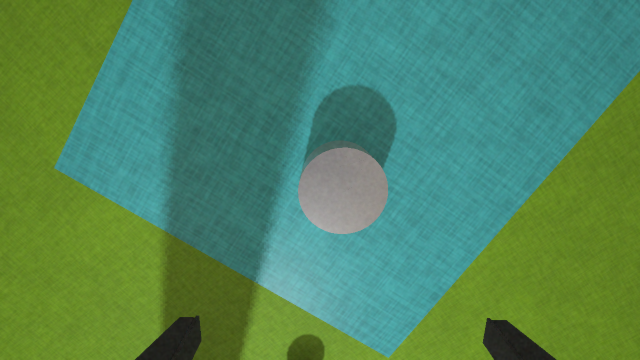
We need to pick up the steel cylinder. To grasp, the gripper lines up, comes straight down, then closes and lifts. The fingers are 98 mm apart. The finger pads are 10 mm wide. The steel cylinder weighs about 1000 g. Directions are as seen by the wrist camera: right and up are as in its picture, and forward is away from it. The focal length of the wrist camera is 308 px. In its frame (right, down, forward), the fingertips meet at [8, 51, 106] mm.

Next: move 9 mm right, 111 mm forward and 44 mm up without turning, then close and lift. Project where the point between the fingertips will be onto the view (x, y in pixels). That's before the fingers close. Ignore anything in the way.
[344, 191]

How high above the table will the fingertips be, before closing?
42 mm

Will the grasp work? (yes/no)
no
